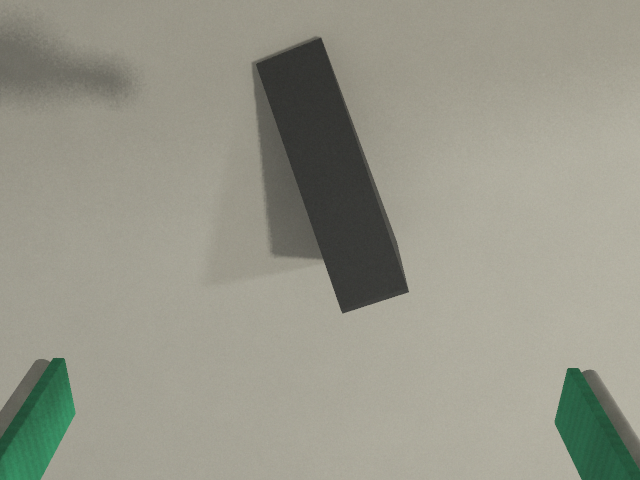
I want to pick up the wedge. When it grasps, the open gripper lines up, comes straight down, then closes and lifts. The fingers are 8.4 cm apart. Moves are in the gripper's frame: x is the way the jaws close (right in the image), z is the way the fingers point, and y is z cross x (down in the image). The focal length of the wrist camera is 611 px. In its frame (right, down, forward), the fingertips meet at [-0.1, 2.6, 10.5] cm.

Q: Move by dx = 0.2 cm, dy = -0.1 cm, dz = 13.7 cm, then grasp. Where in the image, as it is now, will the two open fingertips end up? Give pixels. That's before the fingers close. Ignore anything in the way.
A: [213, 143] and [438, 147]

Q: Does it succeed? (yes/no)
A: no
